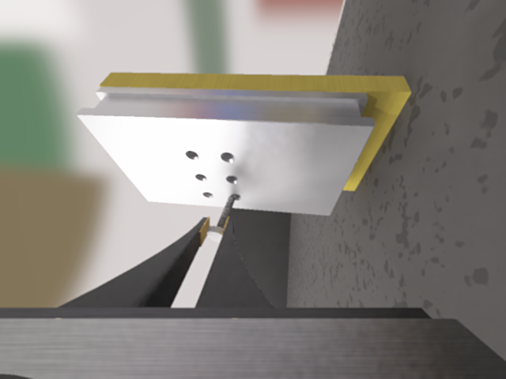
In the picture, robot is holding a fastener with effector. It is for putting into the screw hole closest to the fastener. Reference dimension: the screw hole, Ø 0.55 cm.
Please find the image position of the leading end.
(231, 198)
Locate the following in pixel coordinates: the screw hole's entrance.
(236, 197)
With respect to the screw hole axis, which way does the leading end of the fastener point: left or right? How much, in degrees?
Right, 8 degrees
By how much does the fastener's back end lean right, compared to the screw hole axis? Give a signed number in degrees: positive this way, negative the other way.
-8
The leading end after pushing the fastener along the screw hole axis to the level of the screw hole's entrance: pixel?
(232, 197)
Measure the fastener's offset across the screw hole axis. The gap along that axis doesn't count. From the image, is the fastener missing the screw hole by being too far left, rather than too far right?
Yes
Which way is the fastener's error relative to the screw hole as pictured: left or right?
Left
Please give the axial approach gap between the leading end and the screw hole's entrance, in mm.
0.5 mm
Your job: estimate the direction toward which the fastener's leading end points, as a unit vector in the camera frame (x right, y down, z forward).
[0.25, -0.74, 0.62]
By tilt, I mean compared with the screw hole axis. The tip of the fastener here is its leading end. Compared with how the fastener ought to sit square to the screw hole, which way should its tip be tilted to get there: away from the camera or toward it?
Toward it
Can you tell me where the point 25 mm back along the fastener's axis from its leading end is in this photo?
(218, 231)
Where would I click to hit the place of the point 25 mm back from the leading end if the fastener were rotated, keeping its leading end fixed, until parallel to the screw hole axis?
(224, 234)
